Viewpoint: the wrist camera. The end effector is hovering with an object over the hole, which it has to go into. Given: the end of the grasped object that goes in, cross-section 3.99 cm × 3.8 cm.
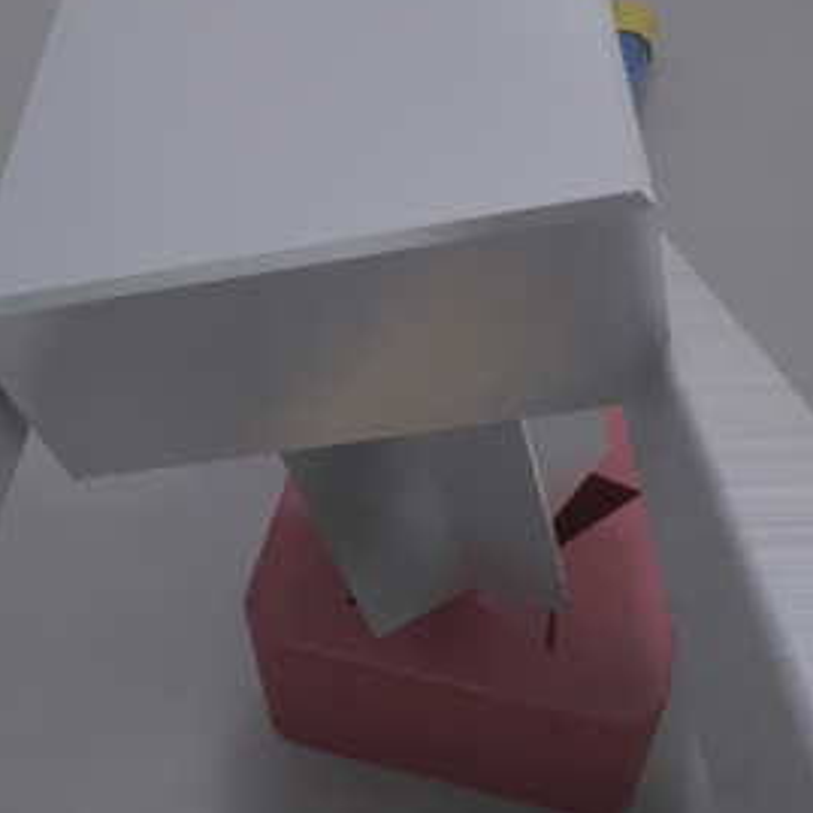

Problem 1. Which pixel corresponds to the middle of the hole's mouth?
x=477, y=503
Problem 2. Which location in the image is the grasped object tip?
x=466, y=507
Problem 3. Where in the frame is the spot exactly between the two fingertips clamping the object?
x=336, y=202
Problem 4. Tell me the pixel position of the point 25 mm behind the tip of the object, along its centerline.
x=428, y=397
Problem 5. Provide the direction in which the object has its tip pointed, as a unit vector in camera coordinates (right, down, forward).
[0.23, 0.69, 0.69]
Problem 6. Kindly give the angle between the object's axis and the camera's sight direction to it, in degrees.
33
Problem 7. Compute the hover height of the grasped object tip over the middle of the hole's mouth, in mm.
9.2
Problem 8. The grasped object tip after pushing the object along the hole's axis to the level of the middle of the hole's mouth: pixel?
x=465, y=542
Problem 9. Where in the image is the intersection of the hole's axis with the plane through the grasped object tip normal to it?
x=479, y=468
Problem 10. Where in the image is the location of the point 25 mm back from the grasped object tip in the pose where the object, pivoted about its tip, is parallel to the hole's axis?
x=471, y=395
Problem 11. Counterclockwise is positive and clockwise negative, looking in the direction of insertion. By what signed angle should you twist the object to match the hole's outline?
-15°
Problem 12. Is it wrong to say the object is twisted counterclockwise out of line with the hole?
No
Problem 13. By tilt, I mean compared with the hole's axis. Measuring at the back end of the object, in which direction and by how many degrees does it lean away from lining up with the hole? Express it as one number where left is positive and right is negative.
+12°
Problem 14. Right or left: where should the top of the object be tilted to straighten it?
right
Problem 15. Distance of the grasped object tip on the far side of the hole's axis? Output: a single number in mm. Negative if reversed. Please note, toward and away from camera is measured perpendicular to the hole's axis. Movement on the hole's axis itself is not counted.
-6.3
